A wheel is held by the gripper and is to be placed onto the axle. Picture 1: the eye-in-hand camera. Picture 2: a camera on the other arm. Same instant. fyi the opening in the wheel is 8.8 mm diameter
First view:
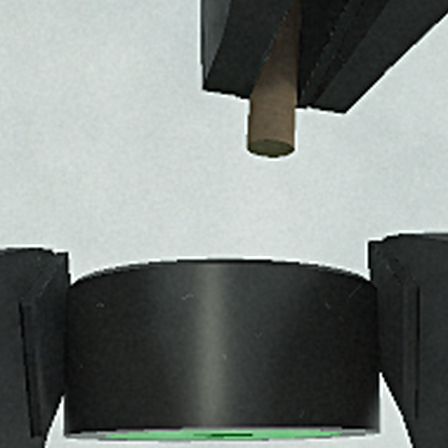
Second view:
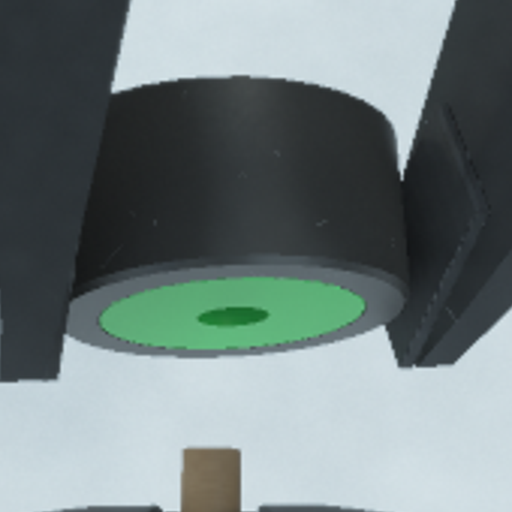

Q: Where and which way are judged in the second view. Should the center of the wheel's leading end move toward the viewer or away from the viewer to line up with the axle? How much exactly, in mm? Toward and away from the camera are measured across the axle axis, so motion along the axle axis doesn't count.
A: 11.0 mm toward
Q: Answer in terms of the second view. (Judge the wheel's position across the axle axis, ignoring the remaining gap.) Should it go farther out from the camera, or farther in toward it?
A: Farther in toward the camera, 11.0 mm.
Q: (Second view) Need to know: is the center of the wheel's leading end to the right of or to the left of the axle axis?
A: right
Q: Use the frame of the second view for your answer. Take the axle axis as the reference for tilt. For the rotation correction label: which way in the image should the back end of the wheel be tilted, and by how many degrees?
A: Right, 4°
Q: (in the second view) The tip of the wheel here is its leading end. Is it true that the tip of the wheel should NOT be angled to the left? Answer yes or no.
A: no
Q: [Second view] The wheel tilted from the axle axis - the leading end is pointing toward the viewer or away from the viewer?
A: toward
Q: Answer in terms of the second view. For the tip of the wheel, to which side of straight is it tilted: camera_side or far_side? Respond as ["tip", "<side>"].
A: ["tip", "camera_side"]
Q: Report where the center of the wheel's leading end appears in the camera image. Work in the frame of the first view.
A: (223, 289)
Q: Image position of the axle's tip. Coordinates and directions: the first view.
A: (270, 148)
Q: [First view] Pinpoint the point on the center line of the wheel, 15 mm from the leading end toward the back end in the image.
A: (224, 394)
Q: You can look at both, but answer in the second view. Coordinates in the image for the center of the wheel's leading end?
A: (233, 317)
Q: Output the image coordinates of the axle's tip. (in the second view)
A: (211, 450)
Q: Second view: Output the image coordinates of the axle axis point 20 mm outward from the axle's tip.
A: (211, 275)
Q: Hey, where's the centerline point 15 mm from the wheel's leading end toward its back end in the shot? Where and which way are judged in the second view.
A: (224, 198)
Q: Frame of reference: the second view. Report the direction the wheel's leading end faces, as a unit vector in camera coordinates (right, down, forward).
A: [0.09, 0.99, -0.09]
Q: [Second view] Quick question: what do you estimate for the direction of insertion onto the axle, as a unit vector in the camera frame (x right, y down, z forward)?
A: [0.01, 1.00, -0.06]
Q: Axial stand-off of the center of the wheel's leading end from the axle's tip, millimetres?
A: 17.8 mm
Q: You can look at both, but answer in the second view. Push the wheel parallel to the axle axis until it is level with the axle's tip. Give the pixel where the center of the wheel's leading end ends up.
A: (233, 461)
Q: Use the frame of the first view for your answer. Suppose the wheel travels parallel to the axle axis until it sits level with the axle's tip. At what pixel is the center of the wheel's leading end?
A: (231, 171)
